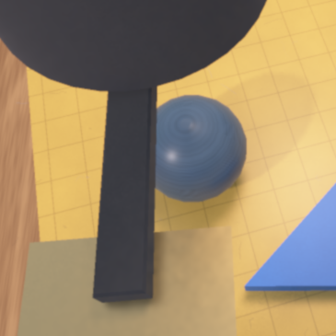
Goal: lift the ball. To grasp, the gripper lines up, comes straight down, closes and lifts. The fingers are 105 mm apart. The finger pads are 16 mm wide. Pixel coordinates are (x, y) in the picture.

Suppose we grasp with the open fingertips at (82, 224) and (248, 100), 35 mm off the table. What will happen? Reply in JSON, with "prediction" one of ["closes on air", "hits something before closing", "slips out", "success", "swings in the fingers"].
{"prediction": "success"}
